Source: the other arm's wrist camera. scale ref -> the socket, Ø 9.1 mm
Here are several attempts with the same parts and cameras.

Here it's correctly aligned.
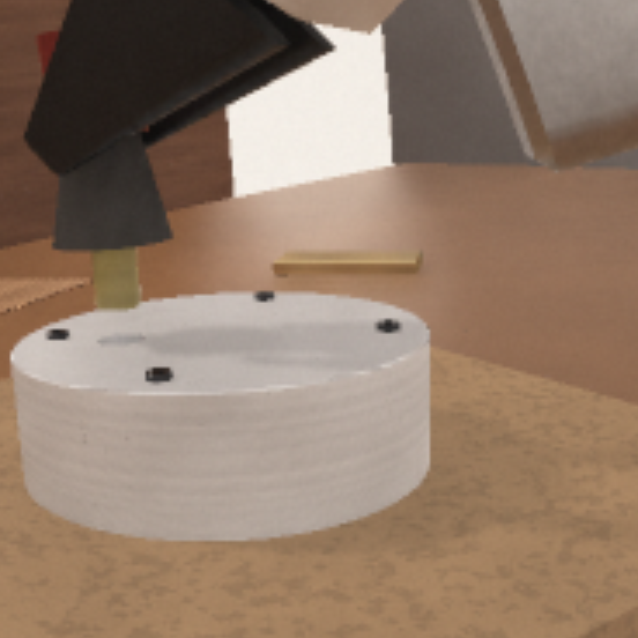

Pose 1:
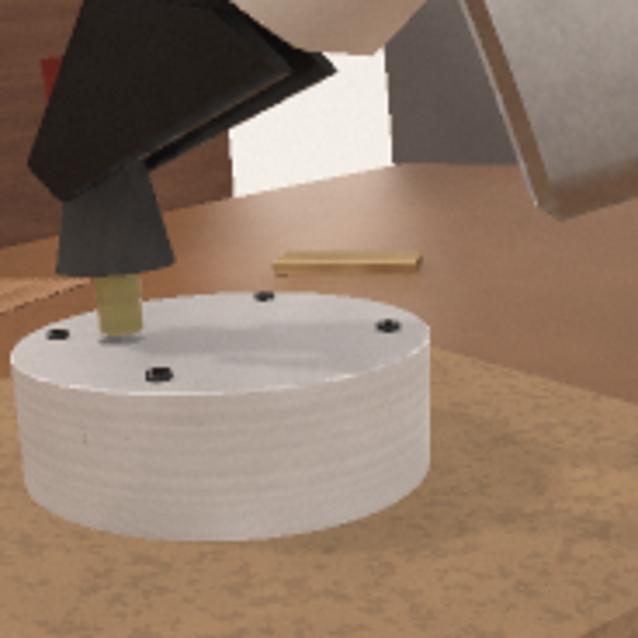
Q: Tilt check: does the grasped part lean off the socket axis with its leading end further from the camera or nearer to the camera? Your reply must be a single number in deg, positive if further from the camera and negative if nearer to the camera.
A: 0

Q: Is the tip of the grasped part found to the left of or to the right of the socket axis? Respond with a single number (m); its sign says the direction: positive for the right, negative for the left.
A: 0.000

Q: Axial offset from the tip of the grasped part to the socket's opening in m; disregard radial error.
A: 0.002 m

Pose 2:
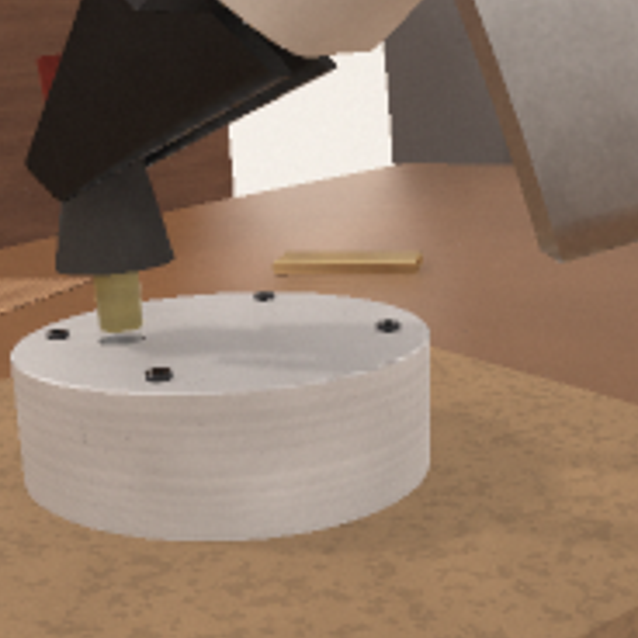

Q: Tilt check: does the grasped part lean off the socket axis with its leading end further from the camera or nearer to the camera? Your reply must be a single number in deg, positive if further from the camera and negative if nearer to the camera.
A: 2

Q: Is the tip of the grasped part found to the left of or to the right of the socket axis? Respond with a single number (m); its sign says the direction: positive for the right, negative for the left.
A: 0.000

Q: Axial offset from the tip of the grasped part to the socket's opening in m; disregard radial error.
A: 0.002 m

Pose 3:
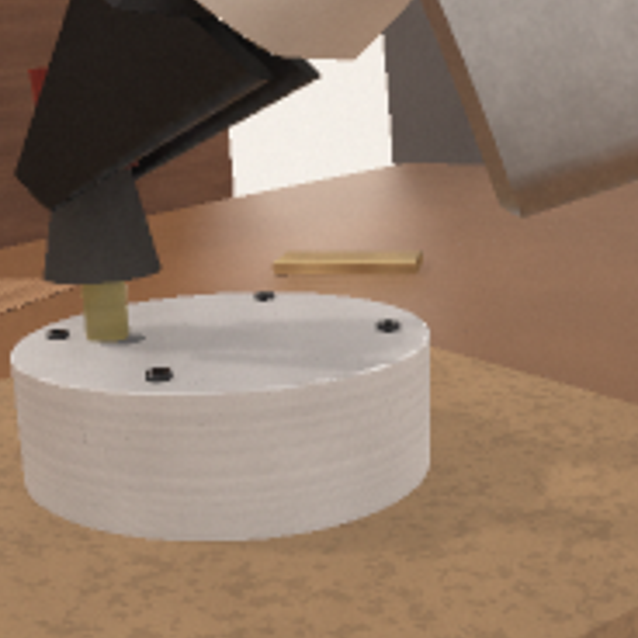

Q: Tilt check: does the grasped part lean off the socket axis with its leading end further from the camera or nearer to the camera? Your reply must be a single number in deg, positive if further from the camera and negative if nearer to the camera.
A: 0

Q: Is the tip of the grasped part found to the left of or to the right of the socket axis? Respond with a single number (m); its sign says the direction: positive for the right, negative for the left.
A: -0.003

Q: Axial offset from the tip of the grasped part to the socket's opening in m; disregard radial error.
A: 0.000 m

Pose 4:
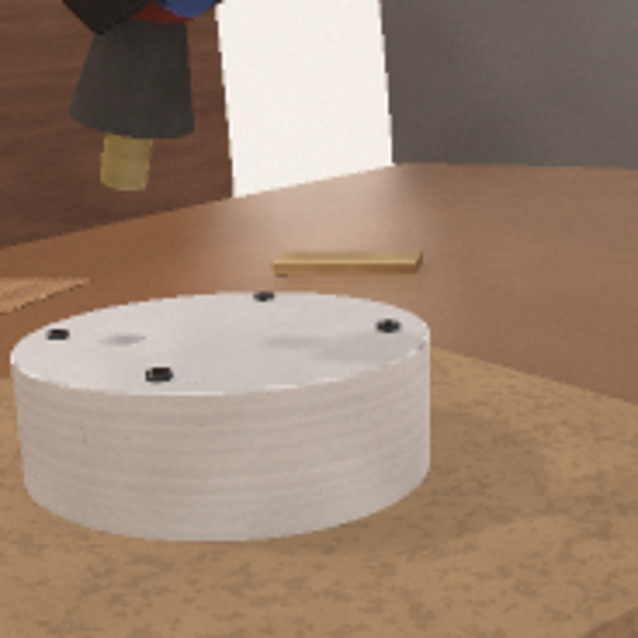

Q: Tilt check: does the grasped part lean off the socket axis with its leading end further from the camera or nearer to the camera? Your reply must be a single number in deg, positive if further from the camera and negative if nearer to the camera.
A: 17

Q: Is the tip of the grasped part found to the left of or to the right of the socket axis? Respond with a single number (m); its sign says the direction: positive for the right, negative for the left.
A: 0.003

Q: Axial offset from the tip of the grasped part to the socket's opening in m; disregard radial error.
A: 0.030 m

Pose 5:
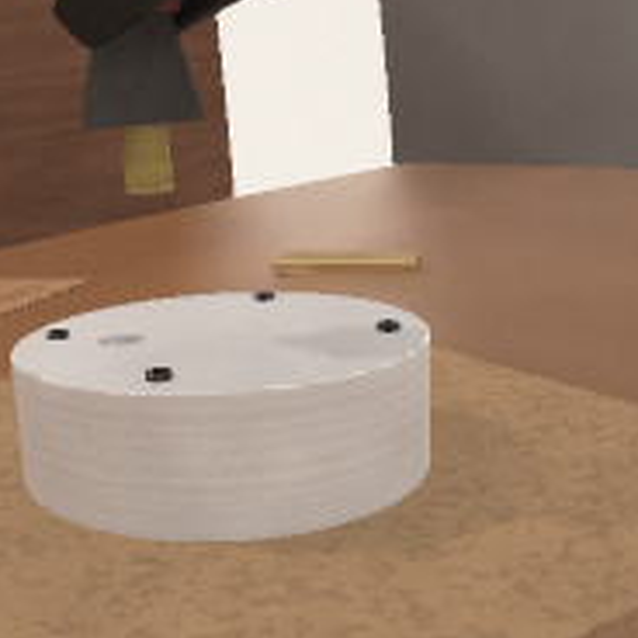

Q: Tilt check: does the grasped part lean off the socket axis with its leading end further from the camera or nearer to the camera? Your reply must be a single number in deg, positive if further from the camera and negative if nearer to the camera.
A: 0

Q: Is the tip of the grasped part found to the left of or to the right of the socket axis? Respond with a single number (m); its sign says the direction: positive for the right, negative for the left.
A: 0.008

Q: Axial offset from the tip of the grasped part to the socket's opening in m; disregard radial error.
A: 0.027 m

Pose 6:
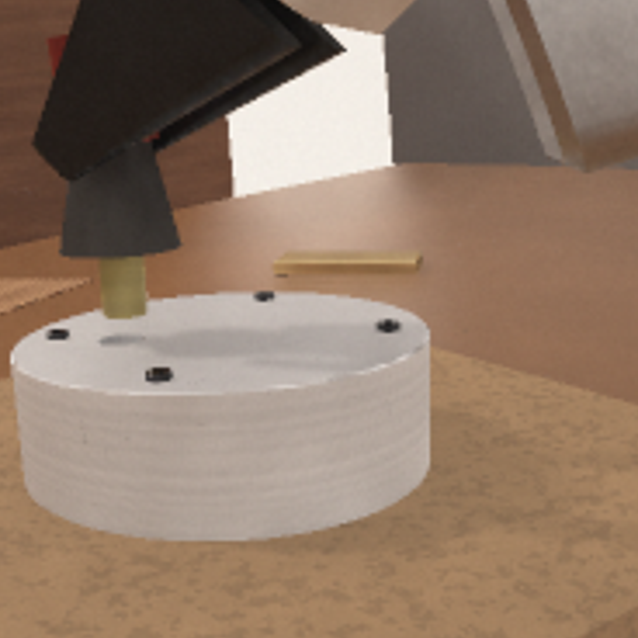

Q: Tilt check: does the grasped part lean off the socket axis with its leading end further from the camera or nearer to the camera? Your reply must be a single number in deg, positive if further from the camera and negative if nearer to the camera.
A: 0

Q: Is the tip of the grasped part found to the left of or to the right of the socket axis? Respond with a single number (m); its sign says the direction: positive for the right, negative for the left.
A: 0.001

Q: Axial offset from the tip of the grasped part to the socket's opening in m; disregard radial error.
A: 0.005 m

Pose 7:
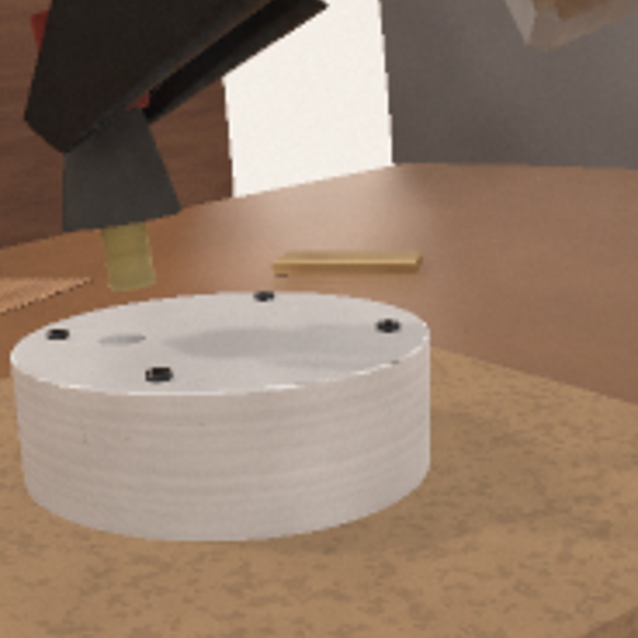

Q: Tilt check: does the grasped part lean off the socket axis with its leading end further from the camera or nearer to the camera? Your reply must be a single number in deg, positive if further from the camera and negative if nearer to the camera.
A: -2

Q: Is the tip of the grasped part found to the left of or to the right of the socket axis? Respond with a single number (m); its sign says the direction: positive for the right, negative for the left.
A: 0.003

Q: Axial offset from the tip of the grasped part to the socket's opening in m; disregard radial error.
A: 0.010 m
